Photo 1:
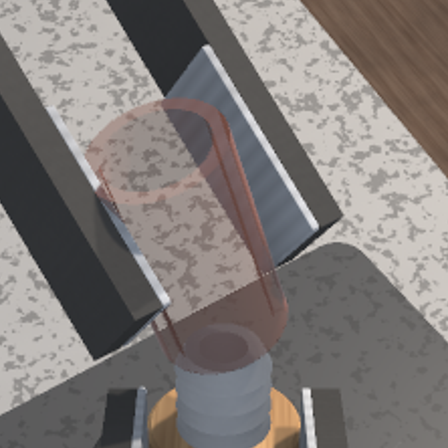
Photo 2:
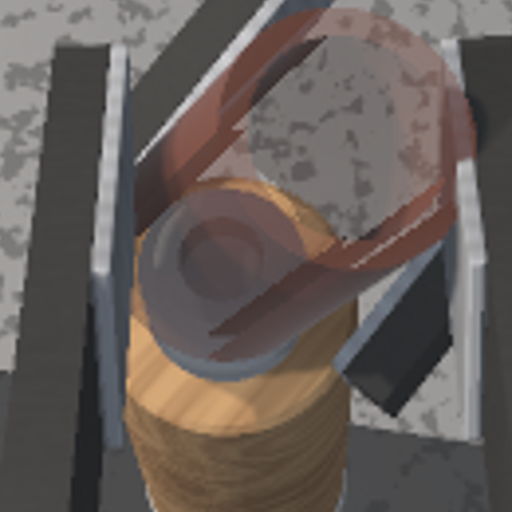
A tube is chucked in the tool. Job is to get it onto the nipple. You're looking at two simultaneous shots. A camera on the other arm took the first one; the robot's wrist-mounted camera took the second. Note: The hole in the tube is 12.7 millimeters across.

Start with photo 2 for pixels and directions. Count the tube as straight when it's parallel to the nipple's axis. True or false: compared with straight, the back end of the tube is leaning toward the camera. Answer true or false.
true
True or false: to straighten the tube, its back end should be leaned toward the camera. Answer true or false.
false
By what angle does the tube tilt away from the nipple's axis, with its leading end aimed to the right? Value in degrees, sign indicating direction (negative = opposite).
-17.4
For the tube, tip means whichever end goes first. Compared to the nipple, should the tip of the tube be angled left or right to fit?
Right.
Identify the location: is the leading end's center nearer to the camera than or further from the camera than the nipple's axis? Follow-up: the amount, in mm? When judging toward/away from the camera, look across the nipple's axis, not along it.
0.1 mm nearer
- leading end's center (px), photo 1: [223, 323]
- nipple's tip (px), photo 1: [223, 347]
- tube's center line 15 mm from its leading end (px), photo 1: [189, 237]
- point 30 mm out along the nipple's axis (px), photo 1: [222, 131]
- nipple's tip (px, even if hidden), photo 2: [221, 258]
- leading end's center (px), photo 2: [218, 246]
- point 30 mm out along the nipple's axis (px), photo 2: [206, 127]
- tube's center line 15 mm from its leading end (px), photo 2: [282, 192]
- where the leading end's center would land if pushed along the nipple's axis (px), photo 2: [220, 260]
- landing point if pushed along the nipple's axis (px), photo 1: [223, 346]
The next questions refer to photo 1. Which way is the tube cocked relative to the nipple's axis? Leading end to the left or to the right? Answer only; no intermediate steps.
right
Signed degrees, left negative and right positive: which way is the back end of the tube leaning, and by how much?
-14.5°
